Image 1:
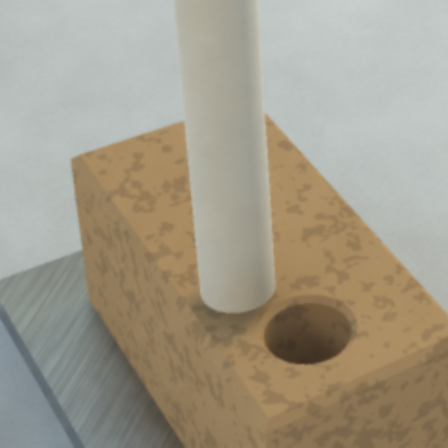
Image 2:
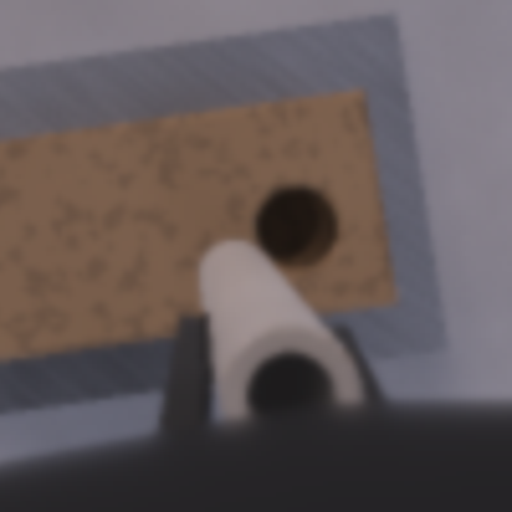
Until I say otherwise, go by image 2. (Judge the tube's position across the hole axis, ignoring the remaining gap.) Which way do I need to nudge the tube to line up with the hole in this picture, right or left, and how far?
Right, 10.4 mm
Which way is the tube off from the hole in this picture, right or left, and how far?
Left, 10.4 mm
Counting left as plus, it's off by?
10.4 mm
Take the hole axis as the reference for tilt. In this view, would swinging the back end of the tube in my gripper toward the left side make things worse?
Yes
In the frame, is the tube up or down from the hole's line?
It's down from the line in the frame.
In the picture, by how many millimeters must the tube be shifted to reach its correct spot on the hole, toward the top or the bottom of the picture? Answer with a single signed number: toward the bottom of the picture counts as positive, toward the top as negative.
-7.6 mm
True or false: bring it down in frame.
False
